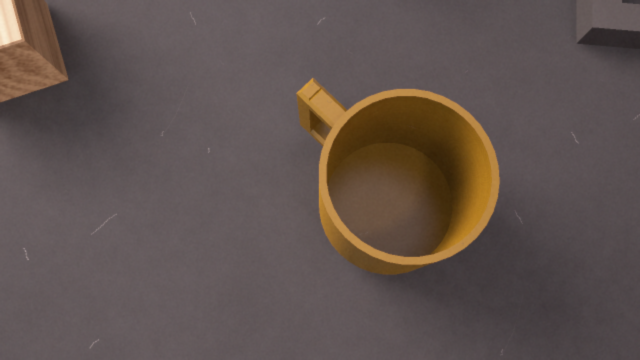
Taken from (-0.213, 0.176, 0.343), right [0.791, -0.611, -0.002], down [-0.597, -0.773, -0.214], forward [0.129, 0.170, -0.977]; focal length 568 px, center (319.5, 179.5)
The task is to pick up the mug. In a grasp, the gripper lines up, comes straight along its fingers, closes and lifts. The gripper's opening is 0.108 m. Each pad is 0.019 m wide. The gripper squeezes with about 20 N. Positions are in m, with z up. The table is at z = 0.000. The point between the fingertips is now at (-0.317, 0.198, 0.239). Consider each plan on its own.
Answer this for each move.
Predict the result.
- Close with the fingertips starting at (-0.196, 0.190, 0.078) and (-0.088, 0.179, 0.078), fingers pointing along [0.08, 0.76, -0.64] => It's held firmly, and lifts cleanly.
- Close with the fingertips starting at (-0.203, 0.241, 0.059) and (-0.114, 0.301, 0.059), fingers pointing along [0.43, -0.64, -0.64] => It slips out as the fingers close.
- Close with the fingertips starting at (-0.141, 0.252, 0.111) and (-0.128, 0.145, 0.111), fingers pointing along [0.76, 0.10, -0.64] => The fingers miss it, and close on air.
